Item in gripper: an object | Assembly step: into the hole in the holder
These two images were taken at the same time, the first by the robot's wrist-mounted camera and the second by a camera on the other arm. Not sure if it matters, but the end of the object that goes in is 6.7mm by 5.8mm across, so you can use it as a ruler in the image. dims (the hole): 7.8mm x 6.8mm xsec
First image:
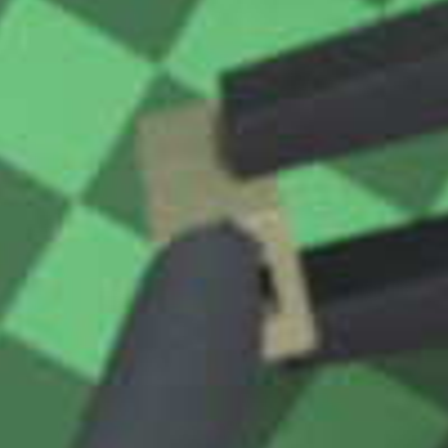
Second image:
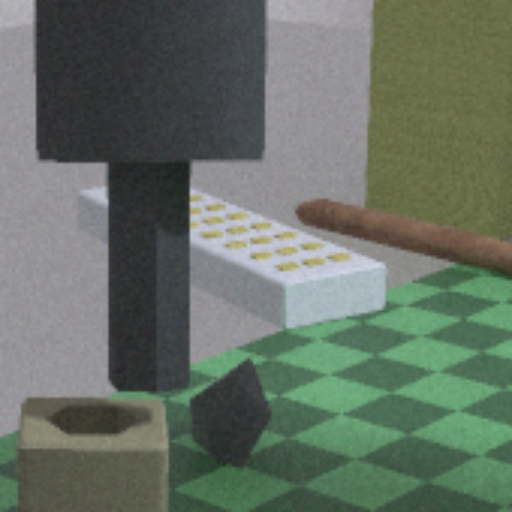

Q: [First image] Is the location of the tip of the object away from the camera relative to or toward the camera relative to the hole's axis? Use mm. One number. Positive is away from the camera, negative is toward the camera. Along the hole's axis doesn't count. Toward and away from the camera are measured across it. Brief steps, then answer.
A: The first image: leading end at (224, 256), hole at (234, 298)
The second image: leading end at (148, 386), hole at (93, 419)
Let g be the gap along the axis, d the offset away from the first image's camera, and s the offset to the right in the first image
s ≈ -0.1 mm
In the first image it looks -3.2 mm out along the axis: 0.33 g + 0.95 d = -3.2
In the second image it looks 2.7 mm out along the axis: 0.93 g + 0.01 d - 0.36 s = 2.7
Solving: g = 2.9 mm, d = -4.4 mm
=> -4.4
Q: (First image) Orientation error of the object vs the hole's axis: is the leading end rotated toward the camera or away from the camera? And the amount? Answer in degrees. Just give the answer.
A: Toward, 2 deg
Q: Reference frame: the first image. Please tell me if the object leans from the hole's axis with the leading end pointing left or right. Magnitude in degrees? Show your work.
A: Leading end at (224, 256)
30 mm back along its center line: (166, 424)
If it were straight, that would be at (254, 398)
The difference has a component of 91.2 px left
At about 15.33 px/mm, that's 91.2 / 15.33 = 5.9 mm
Its tail end leans asin(5.9 / 30) = 11° that way, so its leading end points right
=> Right, 11 deg
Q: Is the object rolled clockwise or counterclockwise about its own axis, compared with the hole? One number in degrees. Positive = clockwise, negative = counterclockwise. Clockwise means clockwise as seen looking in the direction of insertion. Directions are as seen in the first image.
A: 21
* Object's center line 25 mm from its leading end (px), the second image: (148, 54)
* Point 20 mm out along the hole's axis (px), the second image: (95, 167)
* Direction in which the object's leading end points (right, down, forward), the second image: [0.01, 0.96, 0.29]
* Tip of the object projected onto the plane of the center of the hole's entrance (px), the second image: (147, 420)
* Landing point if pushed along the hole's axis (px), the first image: (222, 245)
